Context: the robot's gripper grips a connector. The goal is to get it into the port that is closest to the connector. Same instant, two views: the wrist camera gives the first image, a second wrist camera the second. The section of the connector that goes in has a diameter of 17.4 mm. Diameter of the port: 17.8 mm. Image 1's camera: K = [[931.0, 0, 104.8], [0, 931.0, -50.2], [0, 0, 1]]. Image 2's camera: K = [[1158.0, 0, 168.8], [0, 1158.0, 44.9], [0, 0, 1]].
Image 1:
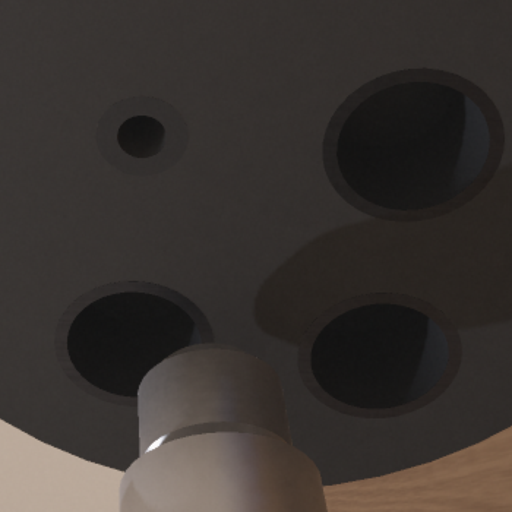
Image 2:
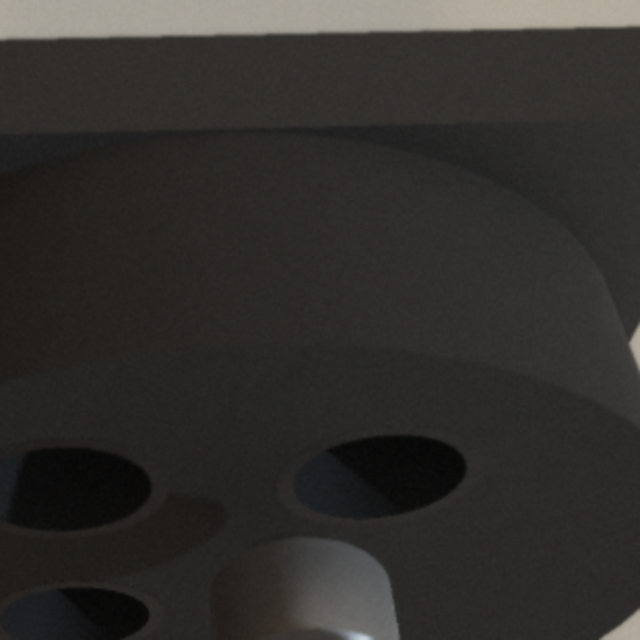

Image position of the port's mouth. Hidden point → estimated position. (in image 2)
[379, 478]
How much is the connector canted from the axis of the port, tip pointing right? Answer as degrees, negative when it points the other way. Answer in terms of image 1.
-2.2
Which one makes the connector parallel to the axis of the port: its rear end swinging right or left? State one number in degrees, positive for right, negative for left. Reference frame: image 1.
-2.2
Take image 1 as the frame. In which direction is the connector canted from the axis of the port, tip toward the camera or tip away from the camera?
Toward
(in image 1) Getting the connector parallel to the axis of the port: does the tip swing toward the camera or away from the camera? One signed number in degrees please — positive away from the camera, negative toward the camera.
11.0
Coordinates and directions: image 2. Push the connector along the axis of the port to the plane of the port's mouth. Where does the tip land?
[287, 496]
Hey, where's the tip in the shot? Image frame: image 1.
[207, 374]
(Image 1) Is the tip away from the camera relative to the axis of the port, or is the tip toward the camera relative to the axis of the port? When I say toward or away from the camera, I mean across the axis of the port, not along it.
Toward
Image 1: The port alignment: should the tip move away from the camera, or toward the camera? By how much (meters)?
Away, 0.003 m
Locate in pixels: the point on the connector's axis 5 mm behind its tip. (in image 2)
[302, 617]
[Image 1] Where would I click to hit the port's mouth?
[134, 345]
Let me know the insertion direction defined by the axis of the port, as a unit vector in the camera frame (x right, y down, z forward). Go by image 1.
[0.05, -0.36, 0.93]
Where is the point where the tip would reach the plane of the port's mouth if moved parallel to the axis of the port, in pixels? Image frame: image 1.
[204, 329]
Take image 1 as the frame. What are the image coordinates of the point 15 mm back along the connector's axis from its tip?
[221, 499]
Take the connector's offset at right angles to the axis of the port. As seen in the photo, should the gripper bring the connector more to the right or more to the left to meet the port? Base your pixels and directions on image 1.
It should bring it more to the left.
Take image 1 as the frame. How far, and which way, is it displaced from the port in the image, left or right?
9 mm right
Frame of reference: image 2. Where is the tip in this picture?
[297, 569]
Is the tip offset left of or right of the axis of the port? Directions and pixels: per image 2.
Left
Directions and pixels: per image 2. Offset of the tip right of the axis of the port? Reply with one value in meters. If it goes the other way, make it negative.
-0.010
